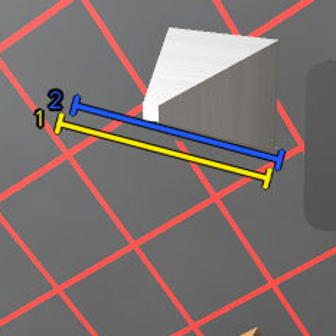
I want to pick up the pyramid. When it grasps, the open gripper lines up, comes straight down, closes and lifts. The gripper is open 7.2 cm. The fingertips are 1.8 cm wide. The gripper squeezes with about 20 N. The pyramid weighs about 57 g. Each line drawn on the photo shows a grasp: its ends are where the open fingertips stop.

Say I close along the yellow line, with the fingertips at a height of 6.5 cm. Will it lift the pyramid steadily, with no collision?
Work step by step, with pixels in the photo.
Open fingertips: (59, 123) and (267, 178)
Way in: clear.
The fingers overlap it by 0.4 cm from their tips.
They meet a corner or a slope.
That's too steep for friction to hold.
Answer: No.
